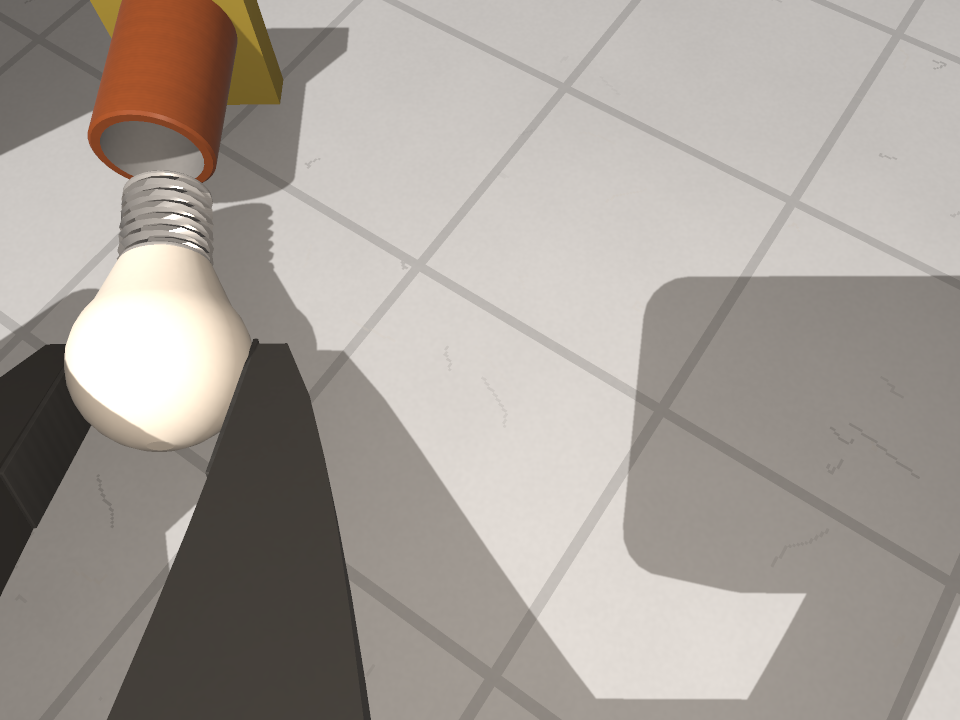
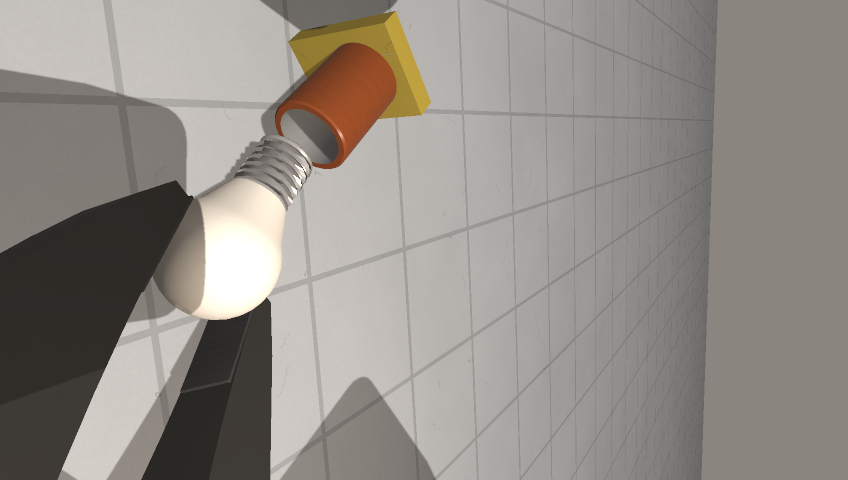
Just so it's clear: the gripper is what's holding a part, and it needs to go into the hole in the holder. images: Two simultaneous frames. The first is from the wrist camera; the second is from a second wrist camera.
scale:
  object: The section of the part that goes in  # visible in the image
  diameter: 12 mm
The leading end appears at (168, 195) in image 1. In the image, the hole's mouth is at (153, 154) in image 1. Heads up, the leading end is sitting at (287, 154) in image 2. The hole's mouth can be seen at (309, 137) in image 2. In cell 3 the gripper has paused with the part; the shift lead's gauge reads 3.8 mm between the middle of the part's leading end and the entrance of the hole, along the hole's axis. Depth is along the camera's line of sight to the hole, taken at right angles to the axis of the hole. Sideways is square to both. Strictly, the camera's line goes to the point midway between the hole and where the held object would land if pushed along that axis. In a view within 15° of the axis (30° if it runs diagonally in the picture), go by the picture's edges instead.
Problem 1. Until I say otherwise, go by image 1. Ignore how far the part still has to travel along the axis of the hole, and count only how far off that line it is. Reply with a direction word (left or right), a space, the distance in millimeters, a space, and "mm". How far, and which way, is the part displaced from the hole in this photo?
right 3 mm

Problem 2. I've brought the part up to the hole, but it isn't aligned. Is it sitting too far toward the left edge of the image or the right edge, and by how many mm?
The right edge, 3 mm

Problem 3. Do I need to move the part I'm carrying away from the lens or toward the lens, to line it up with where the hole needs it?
I need to move it toward the lens.

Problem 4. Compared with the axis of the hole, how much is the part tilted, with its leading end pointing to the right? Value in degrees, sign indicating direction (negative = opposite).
-7

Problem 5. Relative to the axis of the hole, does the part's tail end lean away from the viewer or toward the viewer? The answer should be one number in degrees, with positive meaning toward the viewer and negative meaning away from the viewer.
4
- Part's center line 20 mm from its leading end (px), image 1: (164, 323)
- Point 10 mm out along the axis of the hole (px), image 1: (139, 216)
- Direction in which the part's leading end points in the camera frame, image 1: [-0.13, -0.90, 0.41]
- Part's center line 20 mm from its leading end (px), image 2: (235, 232)
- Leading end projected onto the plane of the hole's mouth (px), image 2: (297, 143)
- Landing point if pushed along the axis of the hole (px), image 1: (172, 172)

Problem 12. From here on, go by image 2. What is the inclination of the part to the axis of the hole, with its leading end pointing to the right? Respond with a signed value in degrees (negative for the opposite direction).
-7

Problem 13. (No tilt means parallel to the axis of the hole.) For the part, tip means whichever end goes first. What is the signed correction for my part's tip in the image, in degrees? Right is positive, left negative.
7°

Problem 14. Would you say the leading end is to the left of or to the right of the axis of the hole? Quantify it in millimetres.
Left, 1 mm
